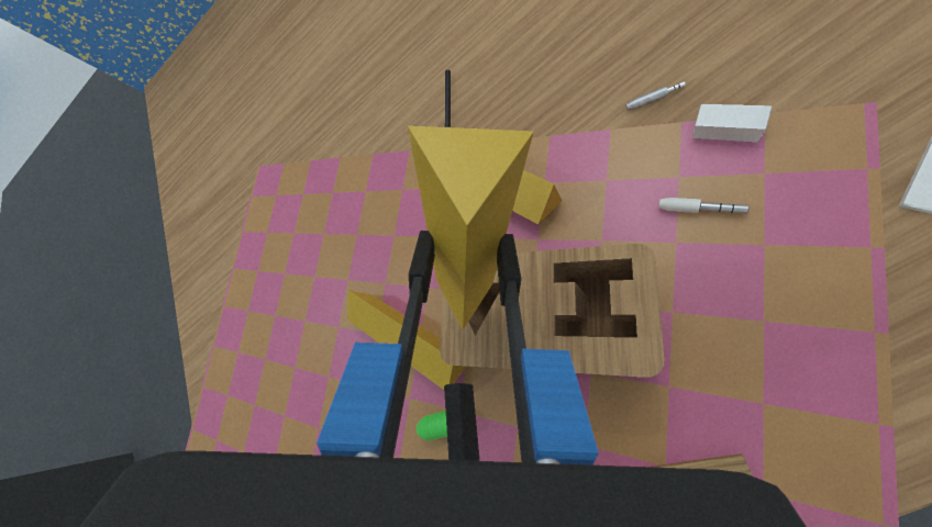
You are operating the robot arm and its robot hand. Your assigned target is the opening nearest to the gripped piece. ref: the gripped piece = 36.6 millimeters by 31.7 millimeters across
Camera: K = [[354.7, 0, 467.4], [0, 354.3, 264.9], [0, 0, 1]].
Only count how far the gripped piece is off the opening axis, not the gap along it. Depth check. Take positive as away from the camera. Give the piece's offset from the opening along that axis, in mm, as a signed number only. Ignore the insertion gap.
-6

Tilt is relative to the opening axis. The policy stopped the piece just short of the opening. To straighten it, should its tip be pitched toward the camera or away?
Its tip should be pitched toward the camera.

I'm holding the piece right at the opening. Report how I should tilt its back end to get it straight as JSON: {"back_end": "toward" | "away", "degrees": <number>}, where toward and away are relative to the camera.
{"back_end": "away", "degrees": 22}

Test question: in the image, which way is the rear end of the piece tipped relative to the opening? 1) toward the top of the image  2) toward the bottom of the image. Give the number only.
1

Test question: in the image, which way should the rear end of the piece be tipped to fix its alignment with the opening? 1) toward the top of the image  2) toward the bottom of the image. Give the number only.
2
